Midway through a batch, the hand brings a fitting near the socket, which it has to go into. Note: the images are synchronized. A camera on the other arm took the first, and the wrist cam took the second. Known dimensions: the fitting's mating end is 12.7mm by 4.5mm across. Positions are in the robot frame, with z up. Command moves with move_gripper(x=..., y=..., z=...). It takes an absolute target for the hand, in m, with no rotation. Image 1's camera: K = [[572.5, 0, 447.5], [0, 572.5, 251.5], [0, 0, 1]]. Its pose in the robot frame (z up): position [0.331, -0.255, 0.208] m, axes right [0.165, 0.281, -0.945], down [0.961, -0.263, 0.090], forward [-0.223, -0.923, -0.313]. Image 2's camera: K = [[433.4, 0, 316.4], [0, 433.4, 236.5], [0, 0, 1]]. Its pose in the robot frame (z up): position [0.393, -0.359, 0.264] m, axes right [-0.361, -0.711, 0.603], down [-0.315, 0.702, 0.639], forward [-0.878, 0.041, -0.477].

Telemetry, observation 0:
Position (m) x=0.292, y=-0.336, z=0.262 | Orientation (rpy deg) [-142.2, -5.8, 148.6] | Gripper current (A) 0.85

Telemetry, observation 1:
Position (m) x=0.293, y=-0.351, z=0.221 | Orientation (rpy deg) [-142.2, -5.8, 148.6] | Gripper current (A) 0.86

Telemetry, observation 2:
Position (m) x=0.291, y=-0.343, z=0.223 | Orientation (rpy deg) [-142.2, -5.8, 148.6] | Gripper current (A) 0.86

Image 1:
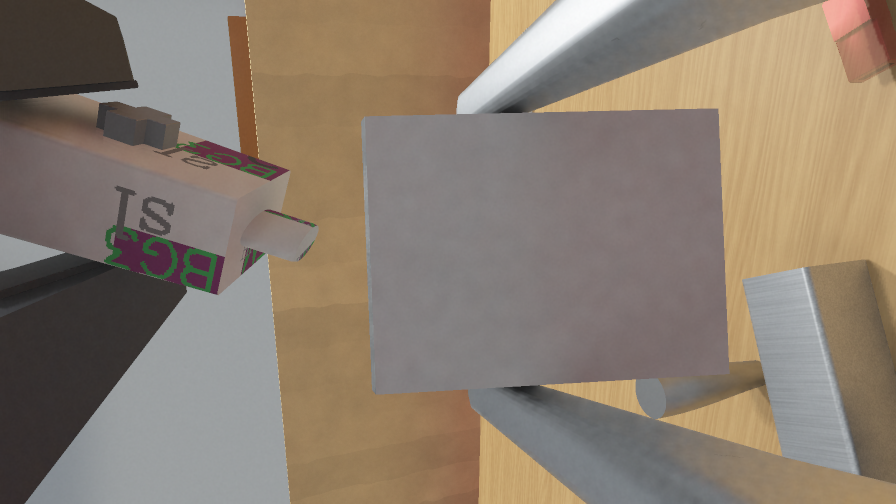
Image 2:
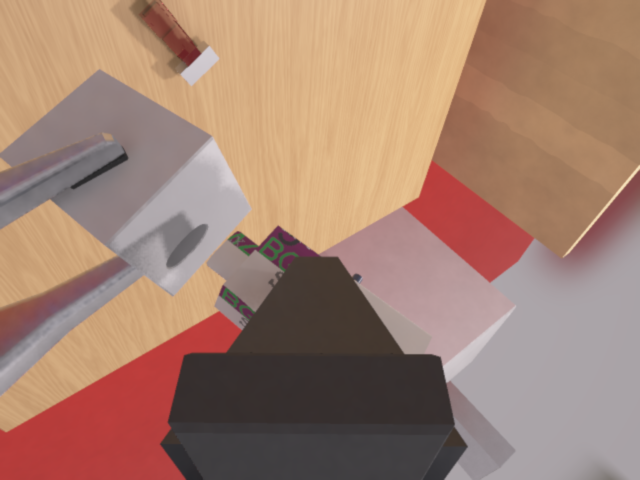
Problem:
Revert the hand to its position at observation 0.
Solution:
move_gripper(x=0.292, y=-0.336, z=0.262)
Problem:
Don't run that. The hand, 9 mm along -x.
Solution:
move_gripper(x=0.282, y=-0.343, z=0.223)
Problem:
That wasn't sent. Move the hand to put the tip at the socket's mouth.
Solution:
move_gripper(x=0.291, y=-0.336, z=0.215)
